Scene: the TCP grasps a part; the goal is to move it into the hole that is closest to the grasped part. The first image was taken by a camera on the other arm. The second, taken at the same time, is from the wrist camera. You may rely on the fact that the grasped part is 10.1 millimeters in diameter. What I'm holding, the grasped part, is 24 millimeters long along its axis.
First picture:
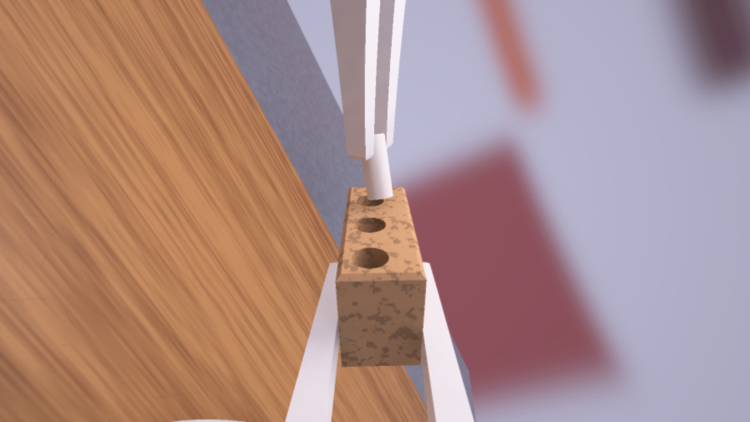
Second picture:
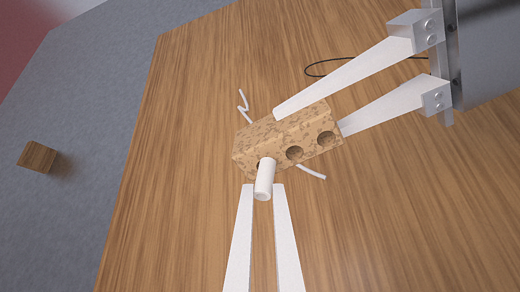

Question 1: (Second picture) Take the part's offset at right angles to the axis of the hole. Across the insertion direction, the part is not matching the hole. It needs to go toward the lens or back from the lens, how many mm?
Back from the lens, 5.6 mm.
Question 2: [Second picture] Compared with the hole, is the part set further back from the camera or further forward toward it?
Further forward
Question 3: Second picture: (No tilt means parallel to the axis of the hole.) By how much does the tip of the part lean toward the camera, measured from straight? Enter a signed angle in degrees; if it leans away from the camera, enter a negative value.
14°
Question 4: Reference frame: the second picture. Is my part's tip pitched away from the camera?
No.
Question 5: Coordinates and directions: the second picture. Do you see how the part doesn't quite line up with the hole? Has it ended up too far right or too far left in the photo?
It's ended up too far right.
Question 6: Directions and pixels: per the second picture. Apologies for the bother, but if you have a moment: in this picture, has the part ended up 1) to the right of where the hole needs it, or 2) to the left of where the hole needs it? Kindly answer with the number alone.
1
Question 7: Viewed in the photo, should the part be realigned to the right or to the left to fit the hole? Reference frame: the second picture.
Left
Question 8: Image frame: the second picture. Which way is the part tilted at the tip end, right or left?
Right
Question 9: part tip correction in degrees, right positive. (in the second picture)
-10
